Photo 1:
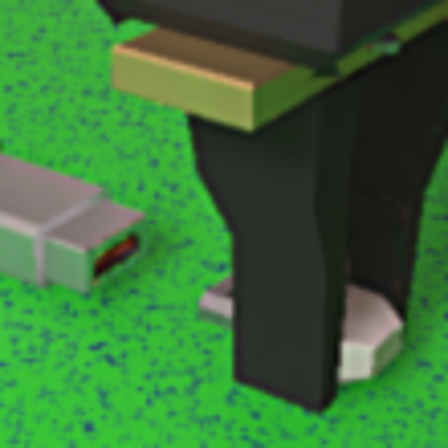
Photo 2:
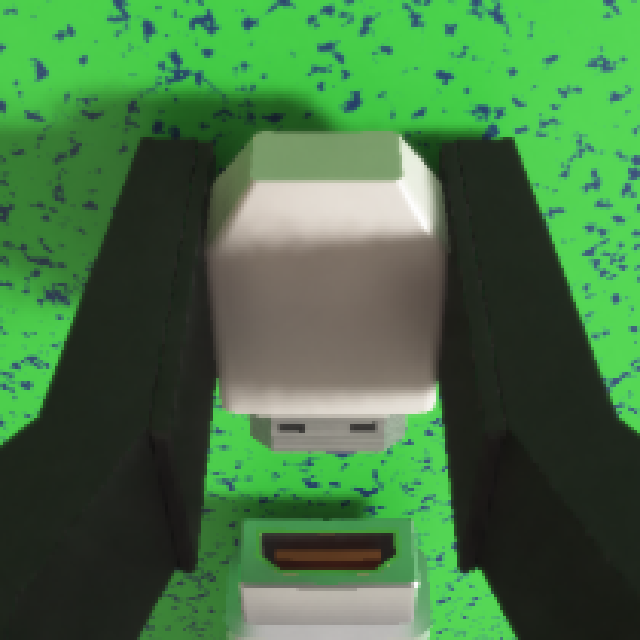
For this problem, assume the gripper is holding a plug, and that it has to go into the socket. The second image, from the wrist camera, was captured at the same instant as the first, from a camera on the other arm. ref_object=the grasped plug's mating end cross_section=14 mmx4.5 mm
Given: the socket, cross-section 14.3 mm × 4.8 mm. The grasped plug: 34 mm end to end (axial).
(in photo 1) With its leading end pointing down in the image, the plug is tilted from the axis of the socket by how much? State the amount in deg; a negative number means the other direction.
0.3

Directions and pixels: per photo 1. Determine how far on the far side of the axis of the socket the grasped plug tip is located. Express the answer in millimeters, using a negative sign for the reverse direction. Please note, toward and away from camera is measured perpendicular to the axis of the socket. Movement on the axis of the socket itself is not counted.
0
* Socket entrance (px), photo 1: (117,254)
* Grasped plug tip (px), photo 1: (219,291)
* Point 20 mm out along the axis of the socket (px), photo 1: (206,286)
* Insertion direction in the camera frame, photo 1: [-0.85, -0.36, 0.39]
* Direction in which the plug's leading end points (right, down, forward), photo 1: [-0.85, -0.35, 0.40]
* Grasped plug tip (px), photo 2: (328,434)
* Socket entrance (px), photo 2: (328,551)
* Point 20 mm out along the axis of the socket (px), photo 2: (328,452)
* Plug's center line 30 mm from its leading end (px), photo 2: (327,199)
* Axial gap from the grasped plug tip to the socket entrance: 23 mm
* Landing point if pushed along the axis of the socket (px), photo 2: (328,551)
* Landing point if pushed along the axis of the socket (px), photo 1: (117,254)

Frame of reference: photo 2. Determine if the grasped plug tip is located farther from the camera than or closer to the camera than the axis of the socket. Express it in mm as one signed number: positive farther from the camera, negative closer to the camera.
0
